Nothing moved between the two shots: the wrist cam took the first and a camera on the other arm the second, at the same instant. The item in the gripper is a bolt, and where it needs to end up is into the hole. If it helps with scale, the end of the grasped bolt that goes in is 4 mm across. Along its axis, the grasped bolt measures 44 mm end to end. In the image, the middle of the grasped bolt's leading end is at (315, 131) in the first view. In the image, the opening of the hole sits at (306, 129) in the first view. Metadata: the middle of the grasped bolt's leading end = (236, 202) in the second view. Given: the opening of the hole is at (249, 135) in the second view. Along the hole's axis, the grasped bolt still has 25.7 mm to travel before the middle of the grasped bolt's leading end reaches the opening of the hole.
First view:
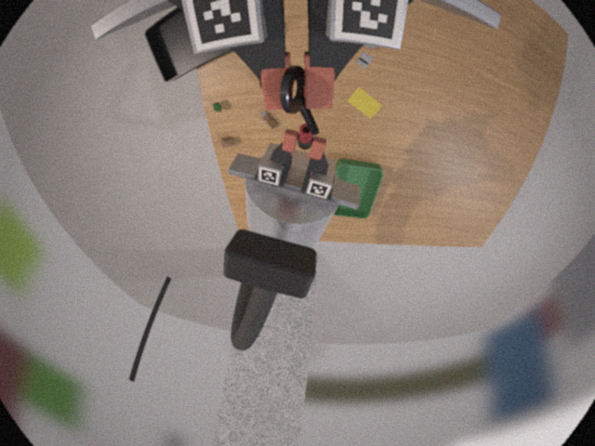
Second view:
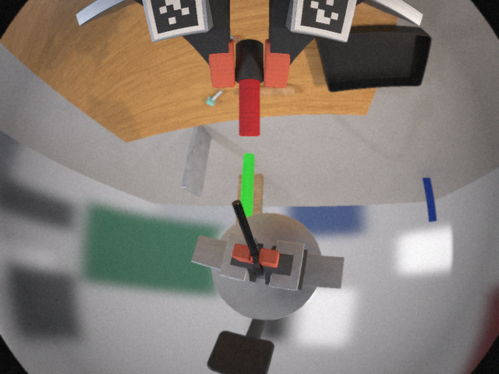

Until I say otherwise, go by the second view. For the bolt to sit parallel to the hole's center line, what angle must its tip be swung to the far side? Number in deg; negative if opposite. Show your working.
Tip at (236, 202)
30 mm back along its center line: (254, 253)
If it were straight, that would be at (238, 258)
The difference has a component of 2.9 px to the far side
At about 1.32 px/mm, that's 2.9 / 1.32 = 2.2 mm
Its rear end leans asin(2.2 / 30) = 4° that way, so its tip points to the near side
So: 4
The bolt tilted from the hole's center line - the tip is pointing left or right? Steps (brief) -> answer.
Tip at (236, 202)
30 mm back along its center line: (254, 253)
If it were straight, that would be at (238, 258)
The difference has a component of 16.9 px right
At about 2.07 px/mm, that's 16.9 / 2.07 = 8.2 mm
Its rear end leans asin(8.2 / 30) = 16° that way, so its tip points left
So: left
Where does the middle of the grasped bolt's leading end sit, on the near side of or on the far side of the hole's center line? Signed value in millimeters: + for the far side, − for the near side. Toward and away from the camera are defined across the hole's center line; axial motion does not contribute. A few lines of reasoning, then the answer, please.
The second view: tip at (236, 202), hole at (249, 135)
The first view: tip at (315, 131), hole at (306, 129)
Let g be the gap along the axis, d the offset away from the second view's camera, and s the offset to the right in the second view
s ≈ -5.7 mm
In the second view it looks 26.0 mm out along the axis: 1.0 g - 0.05 d = 26.0
In the first view it looks -0.6 mm out along the axis: 0.26 g + 0.94 d + 0.2 s = -0.6
Solving: g = 25.7 mm, d = -6.5 mm
So: -6.5
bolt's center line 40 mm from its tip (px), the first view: (291, 82)
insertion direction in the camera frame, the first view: [0.01, -0.17, 0.99]
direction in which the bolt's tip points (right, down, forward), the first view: [0.25, -0.01, 0.97]
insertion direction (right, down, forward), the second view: [0.00, -0.95, -0.32]
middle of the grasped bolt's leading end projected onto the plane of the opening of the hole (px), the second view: (234, 136)
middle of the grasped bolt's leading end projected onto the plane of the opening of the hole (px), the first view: (312, 142)
